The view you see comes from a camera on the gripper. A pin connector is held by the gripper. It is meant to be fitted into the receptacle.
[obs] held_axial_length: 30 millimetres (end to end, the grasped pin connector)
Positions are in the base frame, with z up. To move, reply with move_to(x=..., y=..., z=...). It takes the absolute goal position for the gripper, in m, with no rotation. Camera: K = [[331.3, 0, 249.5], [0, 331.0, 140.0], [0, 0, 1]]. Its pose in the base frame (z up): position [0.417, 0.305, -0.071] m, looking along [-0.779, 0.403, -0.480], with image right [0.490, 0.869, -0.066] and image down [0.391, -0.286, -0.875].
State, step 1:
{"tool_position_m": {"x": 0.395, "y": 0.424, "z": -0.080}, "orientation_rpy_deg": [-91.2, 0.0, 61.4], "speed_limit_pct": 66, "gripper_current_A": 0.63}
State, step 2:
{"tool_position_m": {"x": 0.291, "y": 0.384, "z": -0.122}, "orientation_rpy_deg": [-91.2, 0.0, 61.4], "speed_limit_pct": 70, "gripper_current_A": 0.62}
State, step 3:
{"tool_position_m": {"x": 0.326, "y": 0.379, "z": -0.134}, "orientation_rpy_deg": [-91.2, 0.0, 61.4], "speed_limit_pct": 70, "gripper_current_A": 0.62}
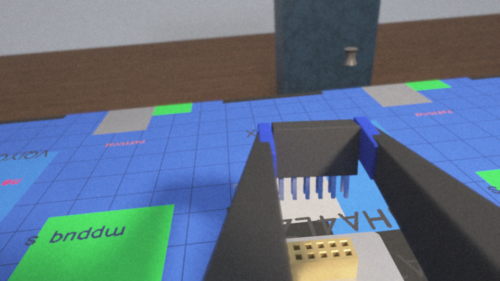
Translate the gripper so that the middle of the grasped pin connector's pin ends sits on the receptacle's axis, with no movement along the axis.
move_to(x=0.333, y=0.376, z=-0.134)
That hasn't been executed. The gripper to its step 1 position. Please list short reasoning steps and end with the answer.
Now at {"x": 0.326, "y": 0.379, "z": -0.134}
Move by {"x": 0.069, "y": 0.045, "z": 0.054}
x: 0.326 + 0.069 = 0.395
y: 0.379 + 0.045 = 0.424
z: -0.134 + 0.054 = -0.080
Answer: move_to(x=0.395, y=0.424, z=-0.080)
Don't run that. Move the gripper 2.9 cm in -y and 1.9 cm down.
move_to(x=0.326, y=0.350, z=-0.153)
